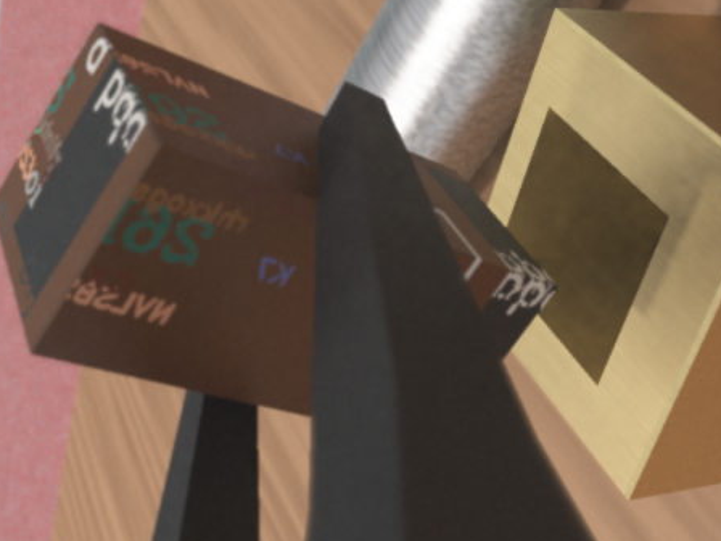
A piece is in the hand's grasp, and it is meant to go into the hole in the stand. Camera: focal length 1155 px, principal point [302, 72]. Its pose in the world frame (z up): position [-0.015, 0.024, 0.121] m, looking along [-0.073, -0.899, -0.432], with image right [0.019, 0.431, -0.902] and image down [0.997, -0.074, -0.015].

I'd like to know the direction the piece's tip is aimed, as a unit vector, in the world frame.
[0.31, -0.19, -0.93]

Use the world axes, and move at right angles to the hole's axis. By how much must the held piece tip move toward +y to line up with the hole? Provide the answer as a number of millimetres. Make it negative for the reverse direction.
-1

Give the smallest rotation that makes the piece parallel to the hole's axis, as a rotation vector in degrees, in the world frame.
[11, 18, 0]

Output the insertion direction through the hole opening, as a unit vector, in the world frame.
[0.00, 0.00, -1.00]

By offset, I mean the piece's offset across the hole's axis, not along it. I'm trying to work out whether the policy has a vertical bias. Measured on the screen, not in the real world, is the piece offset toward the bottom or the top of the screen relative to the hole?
Bottom

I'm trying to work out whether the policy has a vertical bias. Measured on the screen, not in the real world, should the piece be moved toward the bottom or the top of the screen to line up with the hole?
Top

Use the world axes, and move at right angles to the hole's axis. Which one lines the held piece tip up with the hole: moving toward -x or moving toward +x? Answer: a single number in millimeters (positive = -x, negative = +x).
+6

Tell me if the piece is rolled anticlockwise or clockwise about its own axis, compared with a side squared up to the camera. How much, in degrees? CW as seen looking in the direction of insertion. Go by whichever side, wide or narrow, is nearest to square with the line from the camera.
27 deg clockwise

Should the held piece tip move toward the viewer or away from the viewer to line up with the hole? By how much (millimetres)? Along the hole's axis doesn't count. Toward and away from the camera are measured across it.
0 mm

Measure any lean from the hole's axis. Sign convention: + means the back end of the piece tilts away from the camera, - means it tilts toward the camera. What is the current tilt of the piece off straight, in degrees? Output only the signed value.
-13

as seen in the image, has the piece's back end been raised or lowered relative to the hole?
it's been raised.

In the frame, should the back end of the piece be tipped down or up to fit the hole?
down
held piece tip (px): [449, 302]
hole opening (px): [572, 241]
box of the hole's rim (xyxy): [493, 106, 669, 386]
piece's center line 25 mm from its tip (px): [281, 247]

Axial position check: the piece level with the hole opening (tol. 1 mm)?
no
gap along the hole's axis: 19 mm
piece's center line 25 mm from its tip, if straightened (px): [250, 319]
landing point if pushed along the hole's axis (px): [579, 291]
